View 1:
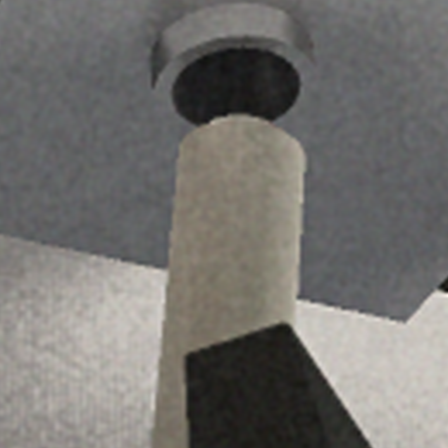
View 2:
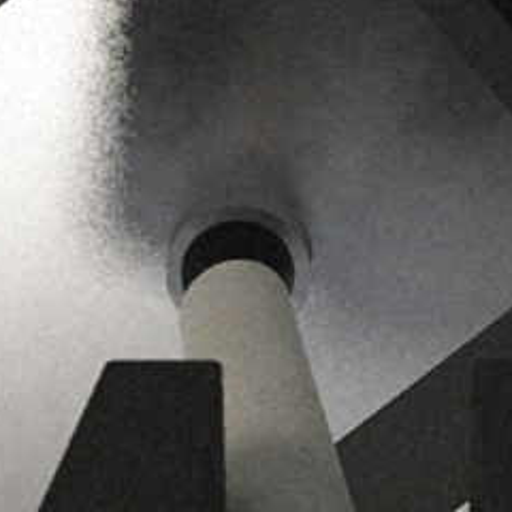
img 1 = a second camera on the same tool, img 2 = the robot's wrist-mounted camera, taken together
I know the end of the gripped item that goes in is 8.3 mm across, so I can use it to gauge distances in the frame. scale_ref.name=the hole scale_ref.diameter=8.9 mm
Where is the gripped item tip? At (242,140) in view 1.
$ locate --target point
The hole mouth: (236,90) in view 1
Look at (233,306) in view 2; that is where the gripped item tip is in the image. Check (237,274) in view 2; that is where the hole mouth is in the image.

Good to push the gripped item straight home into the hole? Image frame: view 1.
No. Tilt the gripped item's tail end 10 degrees right and 5 degrees towards the camera, pivoting on its tip. Then guide it straight in.
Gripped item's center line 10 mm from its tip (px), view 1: (232,272)
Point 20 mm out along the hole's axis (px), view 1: (269,337)
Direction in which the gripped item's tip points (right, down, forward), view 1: [0.11, -0.78, 0.62]
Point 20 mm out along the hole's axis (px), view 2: (214,443)
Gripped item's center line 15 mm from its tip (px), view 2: (260,428)
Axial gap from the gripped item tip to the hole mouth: 4.4 mm
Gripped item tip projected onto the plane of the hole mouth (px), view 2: (237,274)
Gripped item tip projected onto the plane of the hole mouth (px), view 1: (236,90)
